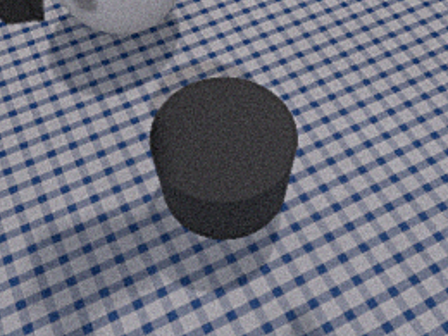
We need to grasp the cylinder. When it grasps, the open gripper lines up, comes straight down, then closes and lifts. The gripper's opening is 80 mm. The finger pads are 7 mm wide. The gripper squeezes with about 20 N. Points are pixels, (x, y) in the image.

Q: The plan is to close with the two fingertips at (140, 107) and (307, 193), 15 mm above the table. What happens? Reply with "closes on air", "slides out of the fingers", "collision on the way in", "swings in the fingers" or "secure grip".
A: secure grip
